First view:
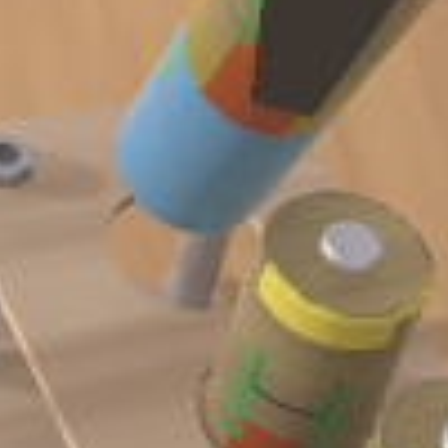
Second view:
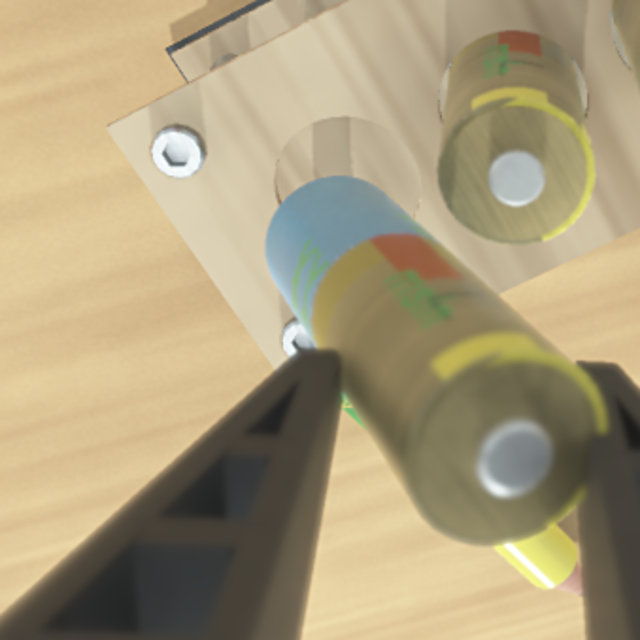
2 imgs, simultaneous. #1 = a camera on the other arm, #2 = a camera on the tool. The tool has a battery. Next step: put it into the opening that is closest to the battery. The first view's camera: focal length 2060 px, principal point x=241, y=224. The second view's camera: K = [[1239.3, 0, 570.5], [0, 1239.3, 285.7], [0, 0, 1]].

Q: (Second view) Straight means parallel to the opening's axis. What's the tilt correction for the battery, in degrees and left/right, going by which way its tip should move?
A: 17° right
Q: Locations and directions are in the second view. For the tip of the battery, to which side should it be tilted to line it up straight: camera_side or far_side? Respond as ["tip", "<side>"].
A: ["tip", "camera_side"]
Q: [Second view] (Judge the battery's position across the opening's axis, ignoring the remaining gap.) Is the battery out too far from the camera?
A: Yes
